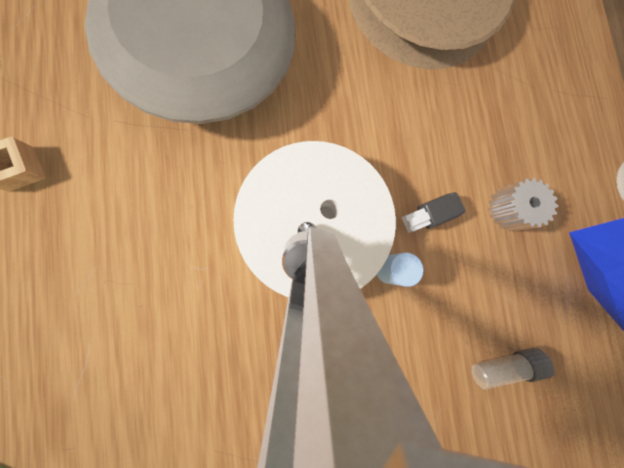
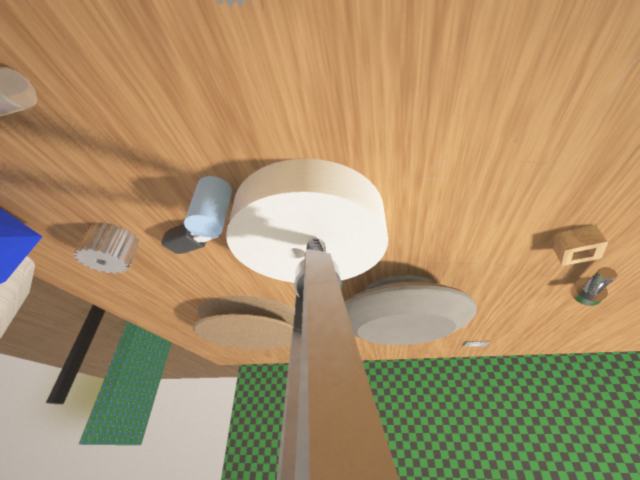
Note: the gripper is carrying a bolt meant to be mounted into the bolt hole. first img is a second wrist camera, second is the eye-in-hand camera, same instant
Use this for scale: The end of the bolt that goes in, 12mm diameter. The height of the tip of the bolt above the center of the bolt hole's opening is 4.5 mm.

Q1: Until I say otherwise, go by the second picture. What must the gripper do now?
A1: Tilt the bolt's rear end 29° away from the viewer, pivoting on its tip. Move the bolt 12.3 mm to the left and 15.9 mm away from the viewer. Then push it straight in.
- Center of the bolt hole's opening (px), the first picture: (330, 209)
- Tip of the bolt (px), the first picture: (307, 230)
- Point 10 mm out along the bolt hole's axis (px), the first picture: (332, 205)
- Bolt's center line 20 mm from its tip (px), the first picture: (306, 244)
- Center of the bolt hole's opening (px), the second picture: (295, 253)
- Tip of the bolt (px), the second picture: (315, 246)
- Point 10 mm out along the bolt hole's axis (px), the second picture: (294, 266)
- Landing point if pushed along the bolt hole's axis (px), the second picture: (316, 240)
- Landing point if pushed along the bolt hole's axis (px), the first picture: (306, 231)

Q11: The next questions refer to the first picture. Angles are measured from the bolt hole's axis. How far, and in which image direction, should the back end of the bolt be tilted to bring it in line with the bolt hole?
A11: 5° to the right

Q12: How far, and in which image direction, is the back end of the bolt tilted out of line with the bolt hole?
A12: 5° to the left
